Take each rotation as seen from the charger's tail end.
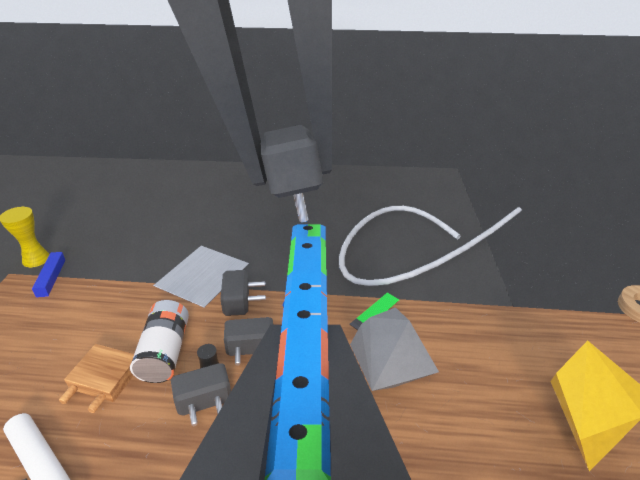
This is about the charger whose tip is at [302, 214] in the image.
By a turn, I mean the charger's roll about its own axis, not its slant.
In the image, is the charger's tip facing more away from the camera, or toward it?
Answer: Away
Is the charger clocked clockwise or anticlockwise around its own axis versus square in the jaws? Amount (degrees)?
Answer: 8° anticlockwise
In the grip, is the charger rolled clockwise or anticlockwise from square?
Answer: Anticlockwise
